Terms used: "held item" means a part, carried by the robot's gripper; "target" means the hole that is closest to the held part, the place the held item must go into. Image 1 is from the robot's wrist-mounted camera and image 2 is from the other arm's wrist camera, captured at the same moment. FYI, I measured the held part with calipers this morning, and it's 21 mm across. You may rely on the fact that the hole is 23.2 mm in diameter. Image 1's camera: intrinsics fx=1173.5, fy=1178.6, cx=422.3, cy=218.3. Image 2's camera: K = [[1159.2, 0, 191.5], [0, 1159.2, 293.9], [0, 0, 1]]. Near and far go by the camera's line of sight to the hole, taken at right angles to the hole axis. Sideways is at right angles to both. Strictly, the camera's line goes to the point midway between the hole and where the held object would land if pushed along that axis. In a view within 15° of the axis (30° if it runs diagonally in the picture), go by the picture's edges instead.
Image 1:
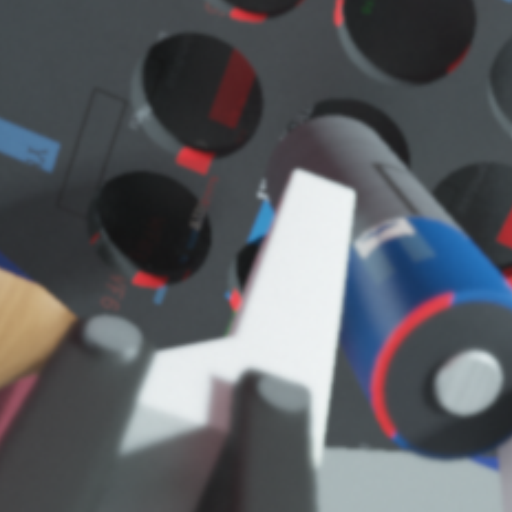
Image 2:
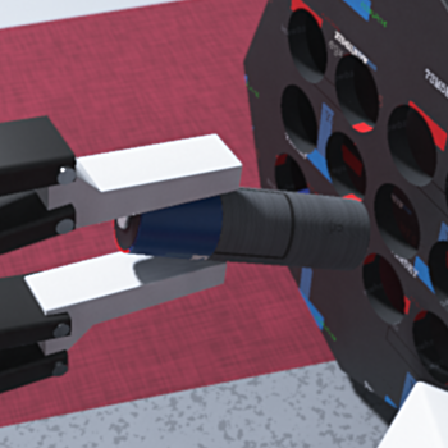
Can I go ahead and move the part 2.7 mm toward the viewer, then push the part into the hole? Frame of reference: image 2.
Not yet. Tilt the part's back end 20° toward the bottom of the picture and 6° away from the viewer, pivoting on its tip. Then make that move, and guide it straight in.
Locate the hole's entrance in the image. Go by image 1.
[344, 161]
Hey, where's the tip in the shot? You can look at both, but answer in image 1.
[328, 178]
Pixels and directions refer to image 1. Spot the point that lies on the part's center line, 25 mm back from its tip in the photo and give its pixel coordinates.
[365, 233]
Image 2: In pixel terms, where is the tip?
[351, 235]
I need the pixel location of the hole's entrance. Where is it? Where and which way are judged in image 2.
[396, 221]
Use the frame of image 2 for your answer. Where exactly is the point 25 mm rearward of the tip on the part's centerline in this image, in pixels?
[275, 228]
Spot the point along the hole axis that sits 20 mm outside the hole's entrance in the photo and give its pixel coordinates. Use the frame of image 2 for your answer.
[338, 241]
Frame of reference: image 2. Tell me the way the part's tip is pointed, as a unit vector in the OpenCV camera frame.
[0.91, 0.06, 0.42]
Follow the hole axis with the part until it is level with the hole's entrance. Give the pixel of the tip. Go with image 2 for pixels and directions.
[391, 221]
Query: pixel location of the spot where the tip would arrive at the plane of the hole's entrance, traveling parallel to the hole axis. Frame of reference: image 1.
[340, 147]
